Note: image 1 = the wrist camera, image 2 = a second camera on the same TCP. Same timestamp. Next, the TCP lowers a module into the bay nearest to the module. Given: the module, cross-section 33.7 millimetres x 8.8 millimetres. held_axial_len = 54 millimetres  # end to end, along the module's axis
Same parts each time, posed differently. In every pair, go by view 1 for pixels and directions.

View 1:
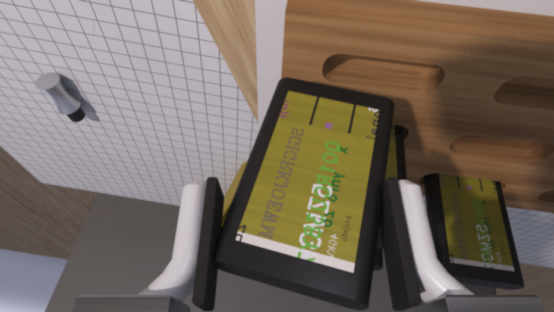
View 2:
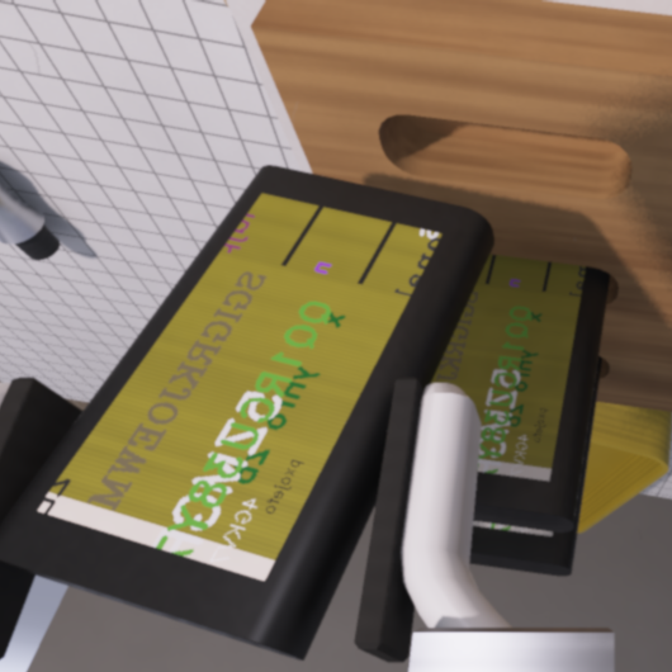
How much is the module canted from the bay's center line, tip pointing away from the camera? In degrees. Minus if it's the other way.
2
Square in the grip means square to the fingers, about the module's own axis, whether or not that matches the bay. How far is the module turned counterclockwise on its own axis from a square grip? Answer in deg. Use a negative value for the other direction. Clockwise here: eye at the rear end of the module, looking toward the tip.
0
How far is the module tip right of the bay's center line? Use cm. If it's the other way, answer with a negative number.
-1.39
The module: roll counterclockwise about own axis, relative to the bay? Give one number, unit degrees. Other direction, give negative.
2
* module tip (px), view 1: x=334, y=97
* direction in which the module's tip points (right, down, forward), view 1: [0.27, -0.82, 0.51]
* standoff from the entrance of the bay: 1.40 cm

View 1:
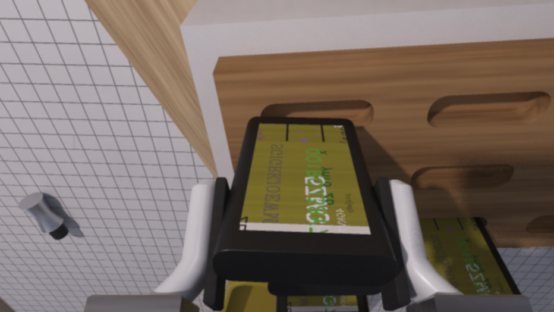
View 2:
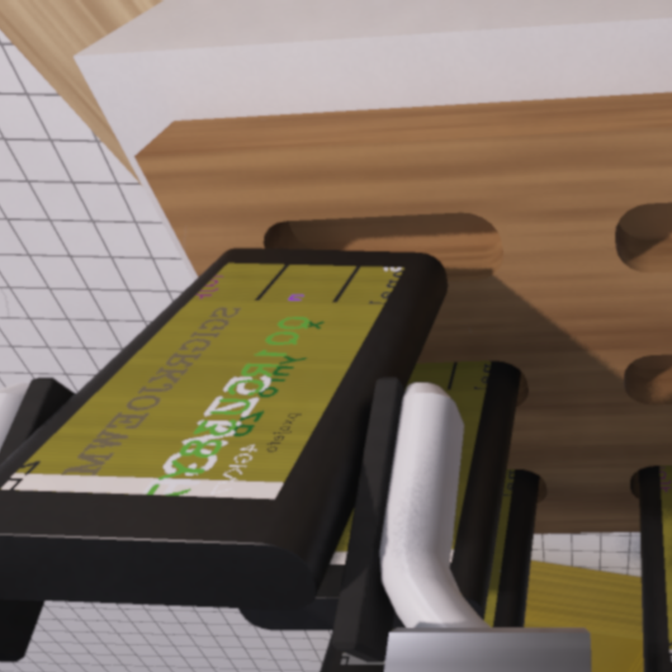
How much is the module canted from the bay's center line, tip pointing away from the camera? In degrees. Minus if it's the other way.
7
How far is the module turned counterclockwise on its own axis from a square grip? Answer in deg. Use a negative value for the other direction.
0
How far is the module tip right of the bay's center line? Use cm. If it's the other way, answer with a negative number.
-0.55
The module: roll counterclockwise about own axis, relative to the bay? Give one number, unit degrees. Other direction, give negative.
-4
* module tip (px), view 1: x=300, y=129
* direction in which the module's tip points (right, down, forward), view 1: [0.04, -0.55, 0.83]
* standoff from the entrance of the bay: 0.69 cm
